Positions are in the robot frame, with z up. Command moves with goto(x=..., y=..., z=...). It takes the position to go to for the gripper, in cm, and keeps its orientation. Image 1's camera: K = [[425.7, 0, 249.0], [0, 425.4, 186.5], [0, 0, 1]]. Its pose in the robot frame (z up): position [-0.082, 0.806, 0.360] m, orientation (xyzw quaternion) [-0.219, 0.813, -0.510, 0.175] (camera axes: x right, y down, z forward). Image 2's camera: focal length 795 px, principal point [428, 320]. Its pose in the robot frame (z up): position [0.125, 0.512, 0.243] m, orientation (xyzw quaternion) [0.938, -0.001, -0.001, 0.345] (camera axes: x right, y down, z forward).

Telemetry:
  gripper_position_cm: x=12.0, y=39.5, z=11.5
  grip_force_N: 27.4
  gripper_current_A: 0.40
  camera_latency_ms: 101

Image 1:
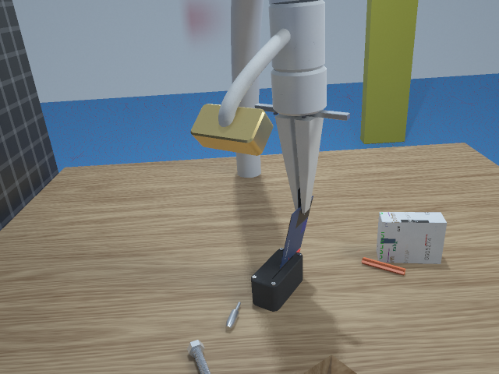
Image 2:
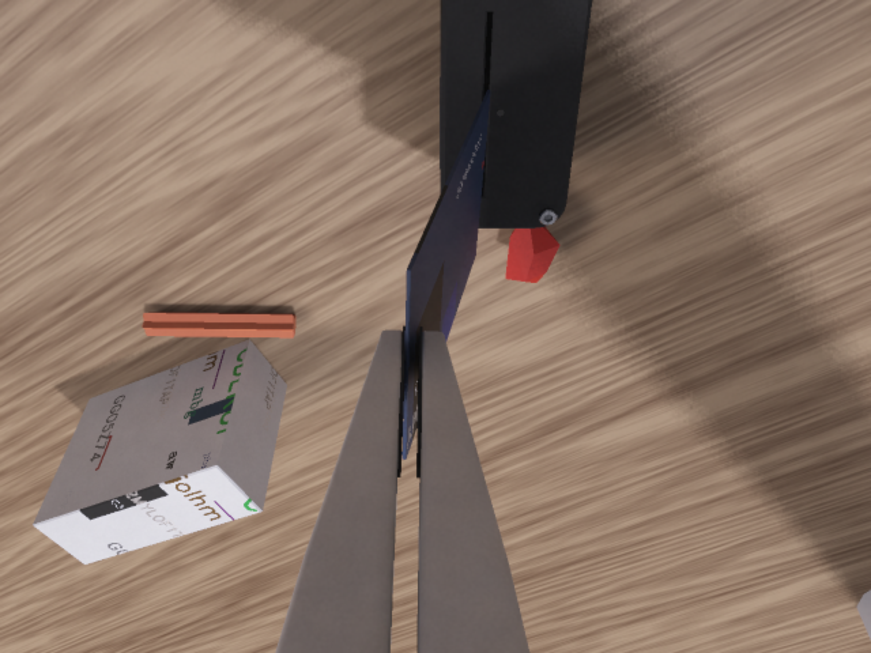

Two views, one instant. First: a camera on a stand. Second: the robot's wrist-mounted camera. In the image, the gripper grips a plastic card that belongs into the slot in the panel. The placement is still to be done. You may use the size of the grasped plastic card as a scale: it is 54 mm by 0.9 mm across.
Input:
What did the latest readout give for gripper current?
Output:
0.40 A
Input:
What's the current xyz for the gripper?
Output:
x=12.0, y=39.5, z=11.5
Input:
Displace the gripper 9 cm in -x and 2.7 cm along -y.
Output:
goto(x=3.0, y=36.8, z=11.5)
